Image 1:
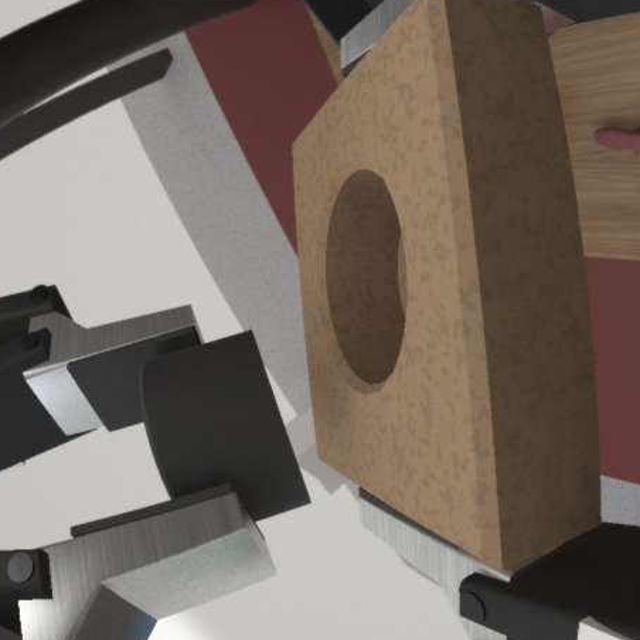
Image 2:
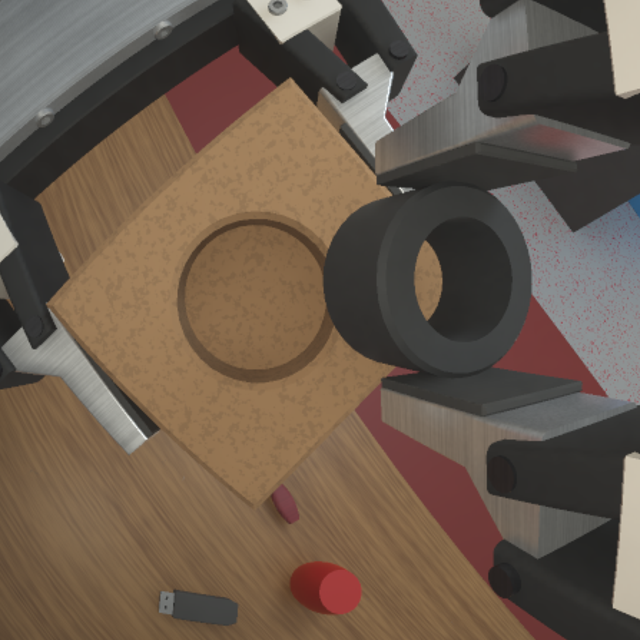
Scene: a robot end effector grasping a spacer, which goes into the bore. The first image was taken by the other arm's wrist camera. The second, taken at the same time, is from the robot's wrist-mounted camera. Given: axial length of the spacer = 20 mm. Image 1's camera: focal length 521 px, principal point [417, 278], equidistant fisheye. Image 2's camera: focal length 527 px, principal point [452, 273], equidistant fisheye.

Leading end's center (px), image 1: [279, 416]
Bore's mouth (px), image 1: [352, 277]
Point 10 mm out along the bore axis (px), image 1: [289, 280]
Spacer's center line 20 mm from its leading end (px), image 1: [172, 449]
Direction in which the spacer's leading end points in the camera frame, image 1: [0.90, -0.27, 0.35]
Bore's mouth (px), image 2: [257, 301]
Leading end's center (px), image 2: [399, 281]
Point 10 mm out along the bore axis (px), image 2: [259, 304]
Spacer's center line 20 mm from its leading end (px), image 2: [466, 279]
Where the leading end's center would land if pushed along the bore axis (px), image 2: [385, 280]
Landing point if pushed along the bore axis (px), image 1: [333, 409]

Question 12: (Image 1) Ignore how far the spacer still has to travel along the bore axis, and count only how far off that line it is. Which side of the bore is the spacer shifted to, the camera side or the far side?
The far side, 16.3 mm.

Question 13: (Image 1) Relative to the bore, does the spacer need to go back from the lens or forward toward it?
Forward toward the lens, 16.3 mm.

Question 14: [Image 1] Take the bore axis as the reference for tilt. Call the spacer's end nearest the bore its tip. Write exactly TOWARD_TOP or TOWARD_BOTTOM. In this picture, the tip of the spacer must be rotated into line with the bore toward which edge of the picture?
TOWARD_BOTTOM

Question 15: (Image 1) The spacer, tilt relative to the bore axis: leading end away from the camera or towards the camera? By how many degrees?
Towards, 10 degrees

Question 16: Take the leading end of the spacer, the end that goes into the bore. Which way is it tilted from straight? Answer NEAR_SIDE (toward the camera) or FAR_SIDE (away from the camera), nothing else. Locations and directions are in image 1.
NEAR_SIDE

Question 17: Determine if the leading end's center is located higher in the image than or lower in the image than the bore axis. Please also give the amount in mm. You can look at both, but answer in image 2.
Higher, 4.2 mm

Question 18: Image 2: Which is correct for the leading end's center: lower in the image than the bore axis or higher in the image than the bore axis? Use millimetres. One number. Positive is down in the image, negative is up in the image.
-4.2
